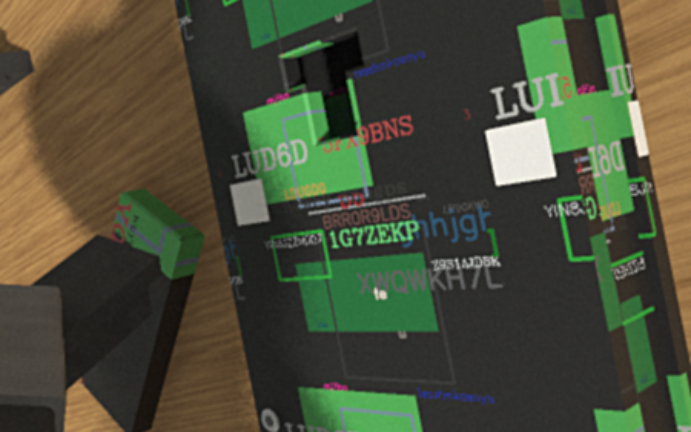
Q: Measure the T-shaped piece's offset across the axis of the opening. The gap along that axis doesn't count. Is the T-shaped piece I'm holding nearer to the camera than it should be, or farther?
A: It's farther than it should be.

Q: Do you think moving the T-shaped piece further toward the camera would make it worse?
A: No

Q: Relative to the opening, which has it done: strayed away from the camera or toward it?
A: away

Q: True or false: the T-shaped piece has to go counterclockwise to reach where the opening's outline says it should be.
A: True.

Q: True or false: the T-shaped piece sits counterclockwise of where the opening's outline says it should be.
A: False.

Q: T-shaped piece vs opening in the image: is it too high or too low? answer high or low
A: low

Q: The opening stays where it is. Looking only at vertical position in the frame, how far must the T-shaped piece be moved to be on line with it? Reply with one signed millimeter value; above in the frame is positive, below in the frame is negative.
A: +30.5 mm

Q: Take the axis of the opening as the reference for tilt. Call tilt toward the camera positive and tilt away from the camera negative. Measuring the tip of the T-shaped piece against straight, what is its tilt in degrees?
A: -5°

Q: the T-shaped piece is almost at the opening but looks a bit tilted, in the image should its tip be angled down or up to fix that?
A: its tip should be angled down.

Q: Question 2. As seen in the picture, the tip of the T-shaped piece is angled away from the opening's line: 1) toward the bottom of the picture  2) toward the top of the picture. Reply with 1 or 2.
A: 2

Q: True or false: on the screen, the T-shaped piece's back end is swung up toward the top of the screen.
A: False
